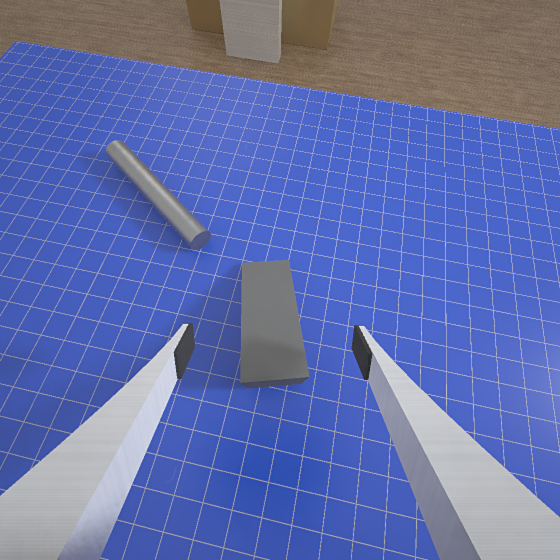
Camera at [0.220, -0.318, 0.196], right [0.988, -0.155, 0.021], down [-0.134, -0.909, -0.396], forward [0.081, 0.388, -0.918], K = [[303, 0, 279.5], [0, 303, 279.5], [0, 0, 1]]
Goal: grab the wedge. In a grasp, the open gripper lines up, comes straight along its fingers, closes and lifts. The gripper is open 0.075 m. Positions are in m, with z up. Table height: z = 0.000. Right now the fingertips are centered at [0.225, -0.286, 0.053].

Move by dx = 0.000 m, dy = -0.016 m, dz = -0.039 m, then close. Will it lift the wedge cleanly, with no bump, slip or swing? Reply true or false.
true

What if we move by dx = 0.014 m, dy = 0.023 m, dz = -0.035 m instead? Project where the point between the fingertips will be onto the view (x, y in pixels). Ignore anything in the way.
[289, 308]

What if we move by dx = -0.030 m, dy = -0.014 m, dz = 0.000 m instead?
[212, 376]

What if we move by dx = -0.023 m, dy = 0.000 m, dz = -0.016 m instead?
[229, 349]

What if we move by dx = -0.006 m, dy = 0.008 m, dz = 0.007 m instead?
[258, 316]
